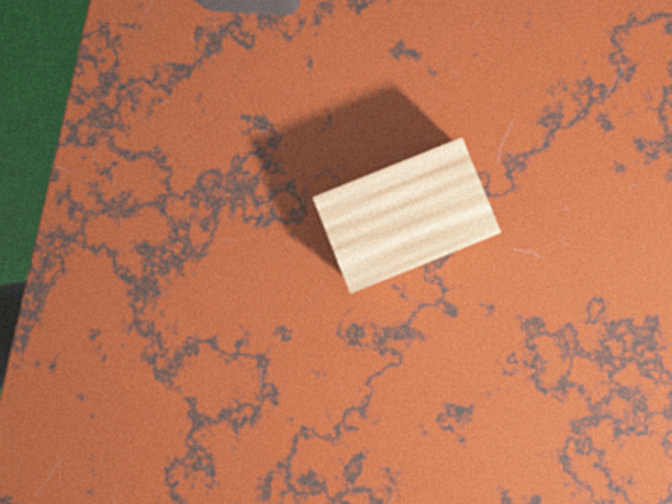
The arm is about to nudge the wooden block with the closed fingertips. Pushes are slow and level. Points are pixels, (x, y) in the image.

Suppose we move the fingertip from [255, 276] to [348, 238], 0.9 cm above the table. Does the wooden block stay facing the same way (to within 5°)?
Yes.
